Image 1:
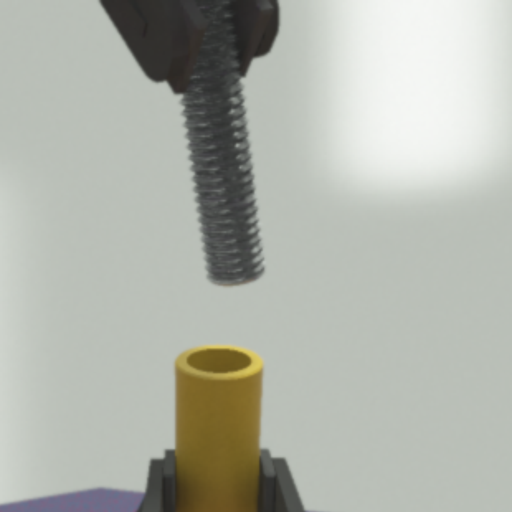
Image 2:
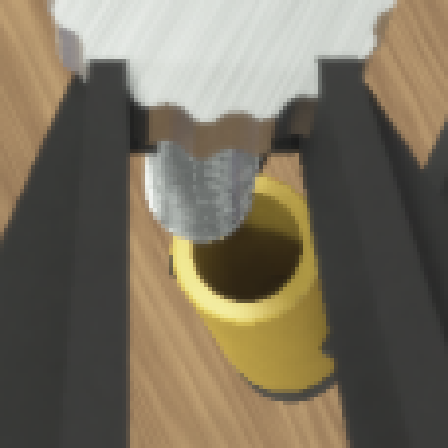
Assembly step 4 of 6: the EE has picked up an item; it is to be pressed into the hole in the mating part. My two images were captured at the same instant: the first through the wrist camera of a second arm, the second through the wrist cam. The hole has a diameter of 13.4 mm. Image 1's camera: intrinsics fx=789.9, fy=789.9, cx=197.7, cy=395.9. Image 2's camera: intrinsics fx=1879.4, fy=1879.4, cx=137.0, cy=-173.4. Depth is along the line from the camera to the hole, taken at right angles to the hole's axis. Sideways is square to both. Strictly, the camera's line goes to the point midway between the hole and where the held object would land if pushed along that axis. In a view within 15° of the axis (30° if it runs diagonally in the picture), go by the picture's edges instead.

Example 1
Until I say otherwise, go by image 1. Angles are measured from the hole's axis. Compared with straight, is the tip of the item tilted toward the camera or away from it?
The tip is tilted 6° away from the camera.
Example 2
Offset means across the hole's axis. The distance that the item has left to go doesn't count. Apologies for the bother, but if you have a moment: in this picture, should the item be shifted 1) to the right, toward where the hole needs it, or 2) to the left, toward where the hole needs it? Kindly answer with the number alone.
2
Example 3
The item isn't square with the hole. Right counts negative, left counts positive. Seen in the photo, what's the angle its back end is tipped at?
9°
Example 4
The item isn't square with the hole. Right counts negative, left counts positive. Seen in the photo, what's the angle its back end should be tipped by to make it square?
-9°
